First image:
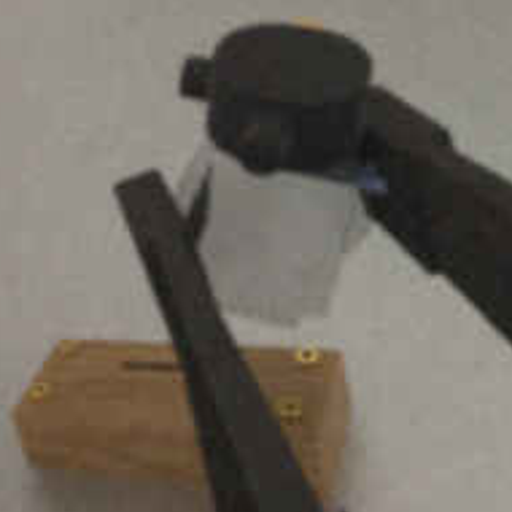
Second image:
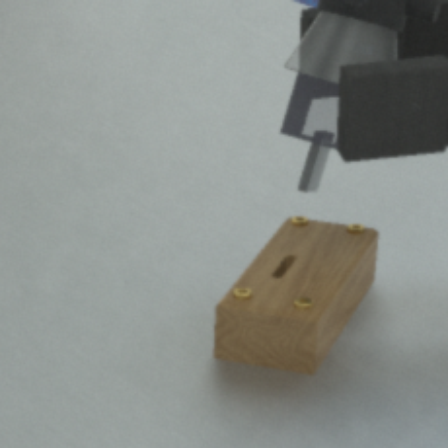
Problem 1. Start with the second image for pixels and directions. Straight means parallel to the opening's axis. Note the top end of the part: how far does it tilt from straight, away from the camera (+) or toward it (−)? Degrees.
15.4°
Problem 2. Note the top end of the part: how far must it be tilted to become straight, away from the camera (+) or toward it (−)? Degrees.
-15.4°
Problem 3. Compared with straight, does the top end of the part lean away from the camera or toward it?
away
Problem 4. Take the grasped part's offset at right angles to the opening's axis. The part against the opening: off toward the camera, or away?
away
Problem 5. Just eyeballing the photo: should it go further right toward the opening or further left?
It should go further left.
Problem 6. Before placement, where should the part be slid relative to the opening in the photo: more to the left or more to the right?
It should be slid more to the left.
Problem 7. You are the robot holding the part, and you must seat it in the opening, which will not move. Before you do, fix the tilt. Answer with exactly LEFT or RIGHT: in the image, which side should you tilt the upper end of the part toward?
LEFT
